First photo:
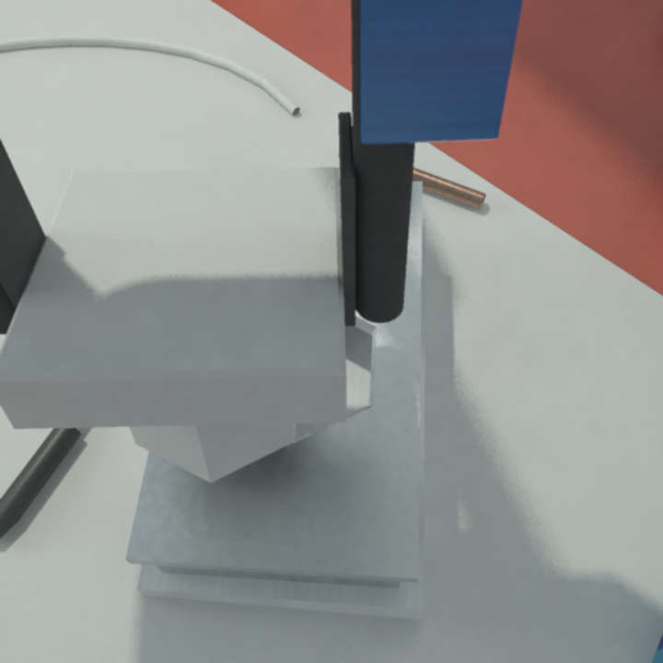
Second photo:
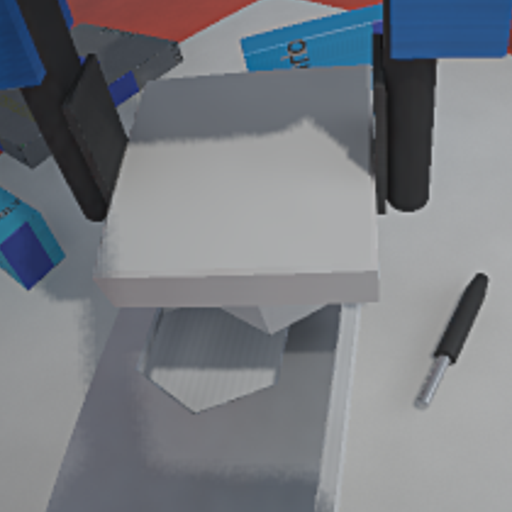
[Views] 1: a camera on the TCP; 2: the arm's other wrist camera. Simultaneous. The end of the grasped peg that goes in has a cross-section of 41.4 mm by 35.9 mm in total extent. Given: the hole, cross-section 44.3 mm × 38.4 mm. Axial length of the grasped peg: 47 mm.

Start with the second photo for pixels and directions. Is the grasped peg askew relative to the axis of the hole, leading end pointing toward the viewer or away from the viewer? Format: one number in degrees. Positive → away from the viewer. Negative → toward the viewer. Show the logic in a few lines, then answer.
If it were straight, the grasped peg would be seen about 43° from end-on
It's seen about 32° from end-on
Its back end leans 43 - 32 = 11° toward the viewer, so its leading end points away from the viewer
Final answer: 11
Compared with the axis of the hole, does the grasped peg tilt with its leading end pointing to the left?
No
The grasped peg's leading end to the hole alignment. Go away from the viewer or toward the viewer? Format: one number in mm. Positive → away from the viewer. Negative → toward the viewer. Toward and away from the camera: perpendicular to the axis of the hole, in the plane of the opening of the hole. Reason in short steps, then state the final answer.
The second photo: leading end at (275, 268), hole at (213, 341)
The first photo: leading end at (220, 407), hole at (297, 362)
Let g be the gap along the axis, d the offset away from the second photo's camera, and s the offset to the right in the second photo
s ≈ 21.8 mm
In the second photo it looks 13.7 mm out along the axis: 0.62 g + 0.78 d - 0.08 s = 13.7
In the first photo it looks -7.6 mm out along the axis: 0.49 g - 0.86 d - 0.14 s = -7.6
Solving: g = 10.6 mm, d = 11.3 mm
Final answer: -11.3
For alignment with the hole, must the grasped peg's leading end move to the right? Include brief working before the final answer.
Leading end at (275, 268), hole at (213, 341)
Gap along the axis ≈ 10.6 mm
Pushed straight in, it lands at (279, 292)
Its miss has a component of 76.7 px to the right
Scale that way ≈ 3.52 px/mm
Offset = 76.7 / 3.52 = 21.8 mm
Final answer: No
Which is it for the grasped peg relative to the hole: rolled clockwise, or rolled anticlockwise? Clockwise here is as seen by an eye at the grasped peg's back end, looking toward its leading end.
Anticlockwise
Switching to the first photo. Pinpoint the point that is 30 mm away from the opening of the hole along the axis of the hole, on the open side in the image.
(286, 297)
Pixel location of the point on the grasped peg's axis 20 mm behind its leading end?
(208, 351)
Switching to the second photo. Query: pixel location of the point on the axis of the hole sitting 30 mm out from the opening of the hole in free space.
(188, 268)
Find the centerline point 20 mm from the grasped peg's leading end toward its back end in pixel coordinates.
(262, 227)
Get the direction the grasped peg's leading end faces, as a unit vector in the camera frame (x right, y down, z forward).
[0.05, 0.57, 0.82]
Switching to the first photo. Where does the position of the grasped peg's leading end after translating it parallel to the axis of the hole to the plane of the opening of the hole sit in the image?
(227, 426)
